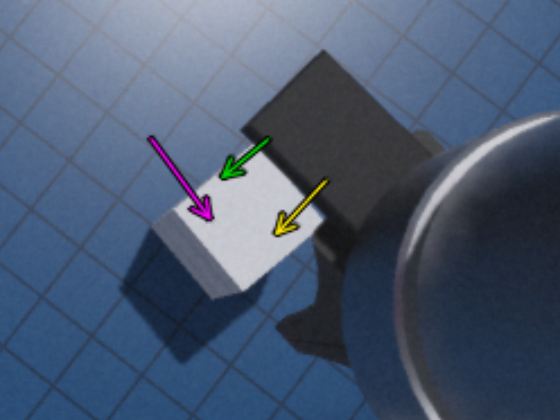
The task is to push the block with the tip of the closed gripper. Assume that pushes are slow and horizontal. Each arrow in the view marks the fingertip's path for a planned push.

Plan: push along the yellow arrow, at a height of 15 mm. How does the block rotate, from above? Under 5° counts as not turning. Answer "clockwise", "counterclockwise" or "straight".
clockwise
